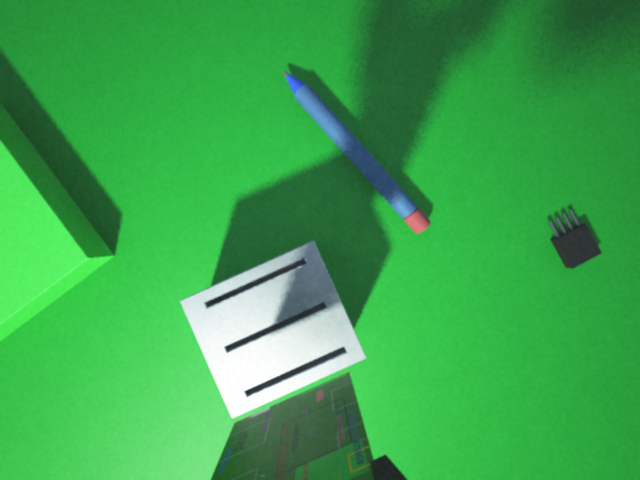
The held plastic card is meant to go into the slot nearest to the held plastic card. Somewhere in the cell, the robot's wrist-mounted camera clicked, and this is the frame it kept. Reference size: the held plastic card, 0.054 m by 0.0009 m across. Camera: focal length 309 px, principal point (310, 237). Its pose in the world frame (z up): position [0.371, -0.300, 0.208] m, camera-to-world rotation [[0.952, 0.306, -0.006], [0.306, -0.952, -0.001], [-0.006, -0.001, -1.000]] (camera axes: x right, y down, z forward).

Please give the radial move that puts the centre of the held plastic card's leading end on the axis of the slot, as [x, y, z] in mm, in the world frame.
[0.1, -0.1, 0.0]

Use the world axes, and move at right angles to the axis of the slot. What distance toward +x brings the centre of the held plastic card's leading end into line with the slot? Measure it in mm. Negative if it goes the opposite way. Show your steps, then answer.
Move to the right ≈ 0.1 mm, along [0.98, 0.19, 0.00]
Move away from the viewer ≈ 0.1 mm, along [0.19, -0.98, 0.00]
x: 0.1 × 0.98 + 0.1 × 0.19 = 0.1 mm
So: +0.1

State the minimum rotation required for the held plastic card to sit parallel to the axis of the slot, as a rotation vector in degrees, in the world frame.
[0, 0, 0]

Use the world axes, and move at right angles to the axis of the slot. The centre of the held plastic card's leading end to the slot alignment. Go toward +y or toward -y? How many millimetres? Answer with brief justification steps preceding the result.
Move to the right ≈ 0.1 mm, along [0.98, 0.19, 0.00]
Move away from the viewer ≈ 0.1 mm, along [0.19, -0.98, 0.00]
y: 0.1 × 0.19 + 0.1 × -0.98 = -0.1 mm
So: 0.1 mm -y

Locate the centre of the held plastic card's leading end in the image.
(292, 397)

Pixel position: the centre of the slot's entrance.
(295, 371)

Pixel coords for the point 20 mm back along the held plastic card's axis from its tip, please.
(288, 426)

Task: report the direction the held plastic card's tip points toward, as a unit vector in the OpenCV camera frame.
[0.01, 0.00, 1.00]

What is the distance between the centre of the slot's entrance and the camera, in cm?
17.3 cm

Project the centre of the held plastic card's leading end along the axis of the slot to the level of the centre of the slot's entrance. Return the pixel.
(295, 371)
